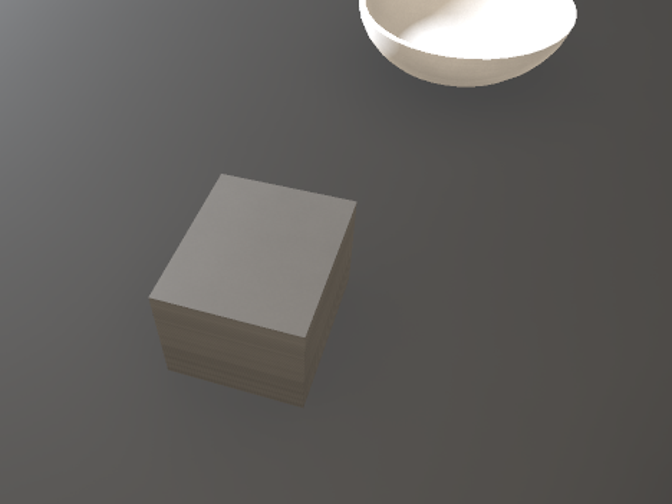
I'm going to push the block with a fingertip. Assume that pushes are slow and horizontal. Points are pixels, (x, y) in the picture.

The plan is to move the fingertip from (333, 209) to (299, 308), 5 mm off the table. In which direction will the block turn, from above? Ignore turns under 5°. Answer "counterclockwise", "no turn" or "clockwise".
clockwise
